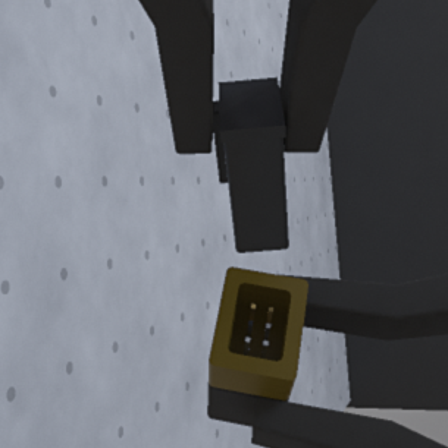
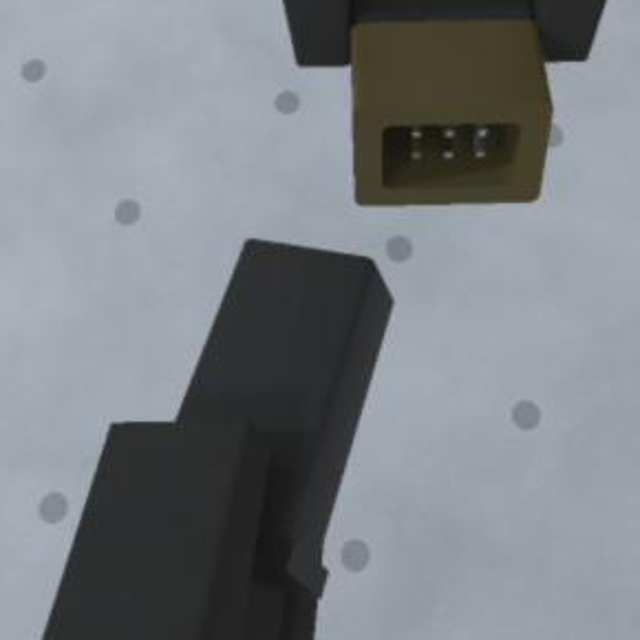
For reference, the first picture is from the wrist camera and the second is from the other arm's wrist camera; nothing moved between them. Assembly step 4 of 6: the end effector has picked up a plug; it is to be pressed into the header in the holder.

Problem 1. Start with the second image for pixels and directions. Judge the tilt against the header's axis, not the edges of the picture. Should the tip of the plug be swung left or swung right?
It should be swung left.
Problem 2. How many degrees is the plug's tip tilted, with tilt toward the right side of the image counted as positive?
18°
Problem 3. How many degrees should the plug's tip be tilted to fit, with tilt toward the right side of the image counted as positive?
-18°
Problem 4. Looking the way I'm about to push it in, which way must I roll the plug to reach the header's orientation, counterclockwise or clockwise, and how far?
Clockwise, 12°.
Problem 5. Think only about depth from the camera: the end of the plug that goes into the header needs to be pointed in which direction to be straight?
Away from the camera
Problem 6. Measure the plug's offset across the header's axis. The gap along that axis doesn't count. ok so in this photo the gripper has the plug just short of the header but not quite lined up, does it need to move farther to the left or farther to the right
farther to the right
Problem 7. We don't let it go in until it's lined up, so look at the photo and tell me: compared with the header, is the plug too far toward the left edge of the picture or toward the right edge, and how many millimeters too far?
Toward the left edge, 11.8 mm
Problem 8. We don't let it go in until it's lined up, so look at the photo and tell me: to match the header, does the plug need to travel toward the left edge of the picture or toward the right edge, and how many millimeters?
Toward the right edge, 11.8 mm
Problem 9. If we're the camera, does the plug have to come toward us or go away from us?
toward us
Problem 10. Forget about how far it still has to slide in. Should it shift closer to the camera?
Yes
